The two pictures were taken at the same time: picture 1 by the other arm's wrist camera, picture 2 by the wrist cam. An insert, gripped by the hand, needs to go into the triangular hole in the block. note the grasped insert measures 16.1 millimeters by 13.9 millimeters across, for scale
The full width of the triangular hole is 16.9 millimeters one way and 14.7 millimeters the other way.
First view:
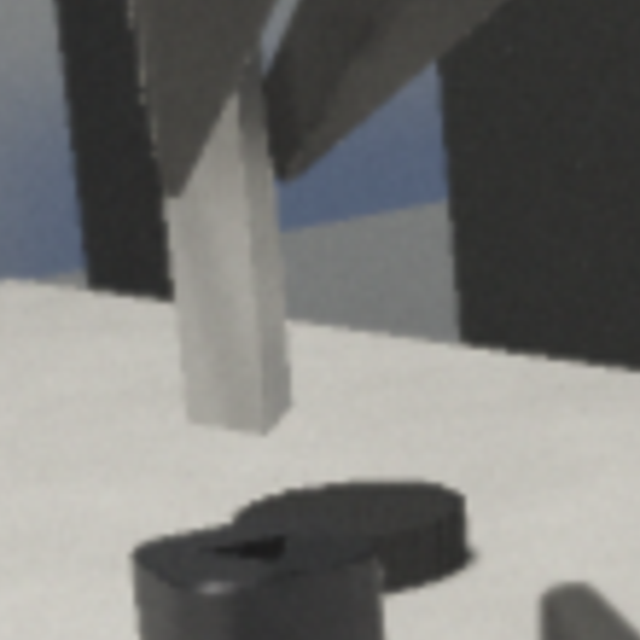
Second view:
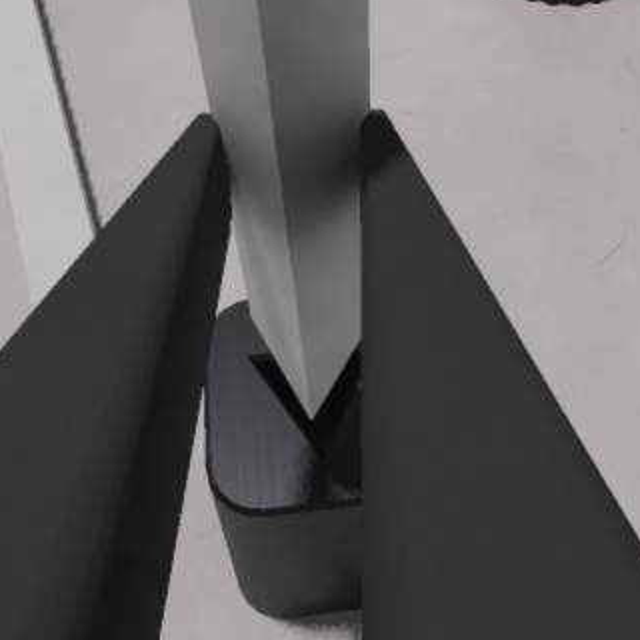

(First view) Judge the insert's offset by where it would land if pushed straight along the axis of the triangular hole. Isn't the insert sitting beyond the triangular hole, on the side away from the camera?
No
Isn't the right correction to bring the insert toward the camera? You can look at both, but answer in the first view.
No
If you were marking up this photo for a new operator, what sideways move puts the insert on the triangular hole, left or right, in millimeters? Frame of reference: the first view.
Left, 2 mm
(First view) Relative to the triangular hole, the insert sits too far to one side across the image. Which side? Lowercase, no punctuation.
right
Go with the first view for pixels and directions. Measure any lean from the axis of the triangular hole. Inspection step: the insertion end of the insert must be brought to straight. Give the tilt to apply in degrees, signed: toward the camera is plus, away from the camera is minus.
3°
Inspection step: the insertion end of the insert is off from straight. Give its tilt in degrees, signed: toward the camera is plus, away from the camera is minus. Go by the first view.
-3°
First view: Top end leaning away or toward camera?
toward
